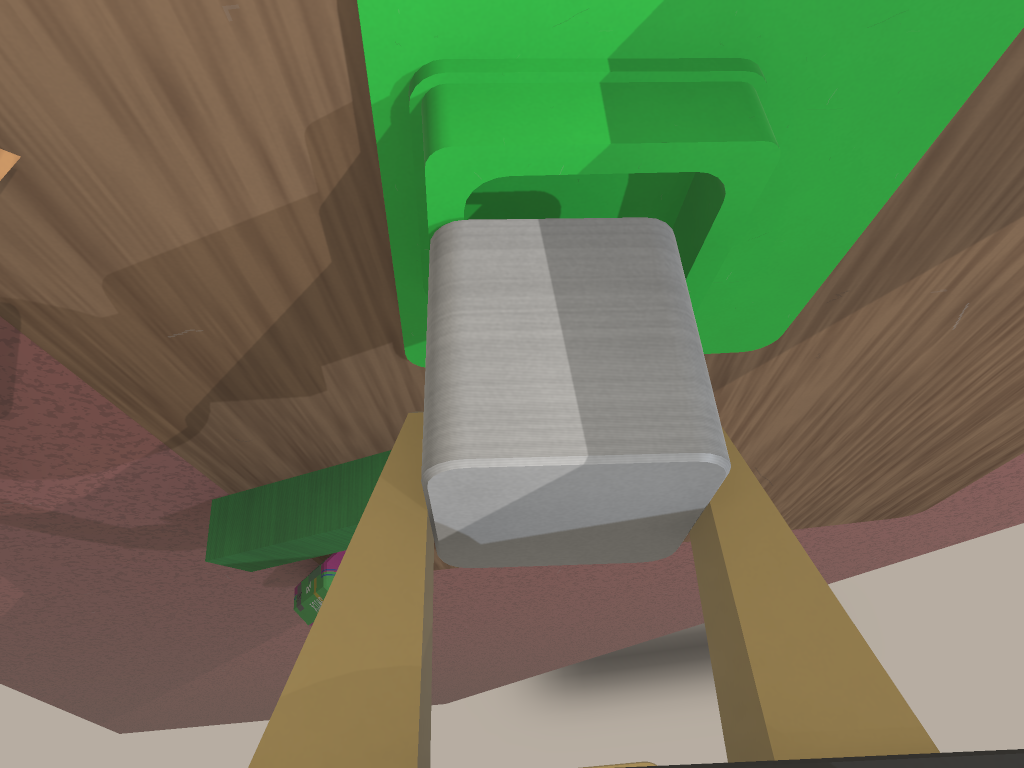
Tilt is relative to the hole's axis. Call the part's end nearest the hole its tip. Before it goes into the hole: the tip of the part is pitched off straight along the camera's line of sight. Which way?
Away from the lens
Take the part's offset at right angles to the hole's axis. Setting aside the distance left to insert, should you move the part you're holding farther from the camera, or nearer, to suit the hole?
Nearer
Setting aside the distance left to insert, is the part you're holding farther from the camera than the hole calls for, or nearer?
Farther
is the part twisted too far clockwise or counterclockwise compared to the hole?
counterclockwise
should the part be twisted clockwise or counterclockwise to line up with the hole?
clockwise
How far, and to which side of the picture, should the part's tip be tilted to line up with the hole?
3° to the left
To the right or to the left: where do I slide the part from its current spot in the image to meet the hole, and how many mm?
To the right, 8.0 mm
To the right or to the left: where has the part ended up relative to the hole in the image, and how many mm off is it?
To the left, 8.0 mm
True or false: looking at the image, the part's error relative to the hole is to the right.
False
